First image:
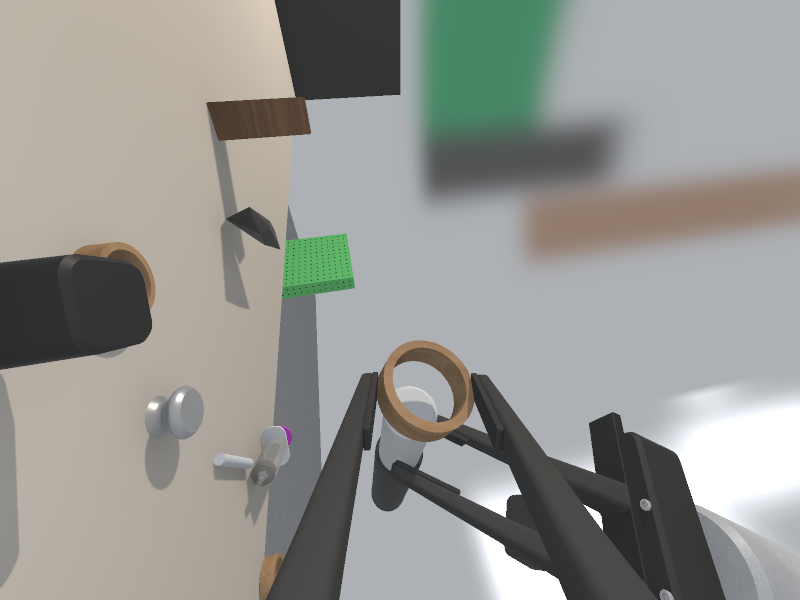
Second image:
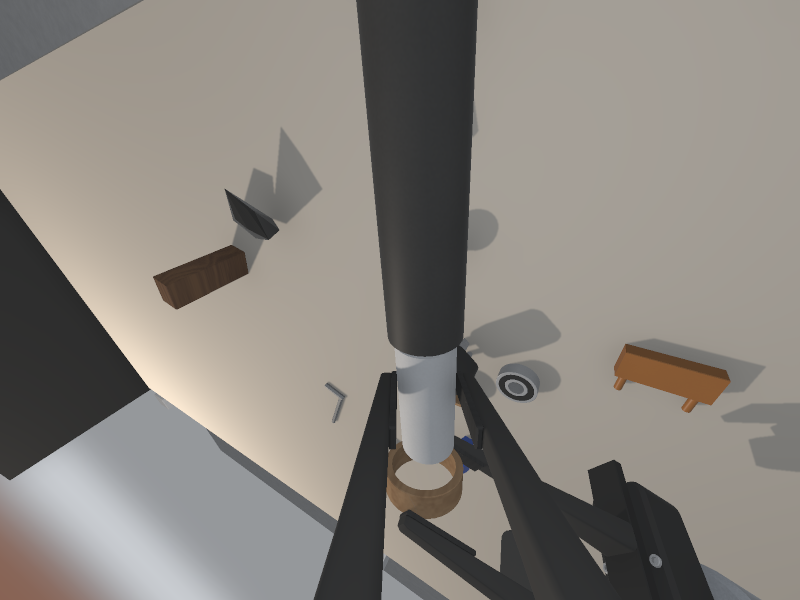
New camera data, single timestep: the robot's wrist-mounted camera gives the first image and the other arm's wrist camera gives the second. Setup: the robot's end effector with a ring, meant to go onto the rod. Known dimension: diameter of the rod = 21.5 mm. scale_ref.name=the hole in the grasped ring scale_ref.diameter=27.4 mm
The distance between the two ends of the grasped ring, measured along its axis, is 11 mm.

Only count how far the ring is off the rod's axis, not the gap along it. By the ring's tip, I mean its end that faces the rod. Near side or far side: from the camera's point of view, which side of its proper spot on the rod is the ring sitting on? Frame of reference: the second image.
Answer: Near side
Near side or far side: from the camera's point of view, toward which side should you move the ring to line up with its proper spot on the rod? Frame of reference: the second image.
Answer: Far side
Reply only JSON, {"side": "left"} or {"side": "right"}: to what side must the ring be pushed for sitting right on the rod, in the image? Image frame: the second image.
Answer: {"side": "right"}
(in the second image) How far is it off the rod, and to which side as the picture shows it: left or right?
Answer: 2 mm to the left
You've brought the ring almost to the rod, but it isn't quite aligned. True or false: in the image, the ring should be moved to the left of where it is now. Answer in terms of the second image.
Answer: False
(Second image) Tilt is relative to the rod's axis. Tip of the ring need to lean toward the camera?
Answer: Yes
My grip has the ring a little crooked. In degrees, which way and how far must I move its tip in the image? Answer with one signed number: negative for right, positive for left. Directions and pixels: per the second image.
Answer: 2°
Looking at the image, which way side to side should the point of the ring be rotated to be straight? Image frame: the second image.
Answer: Left
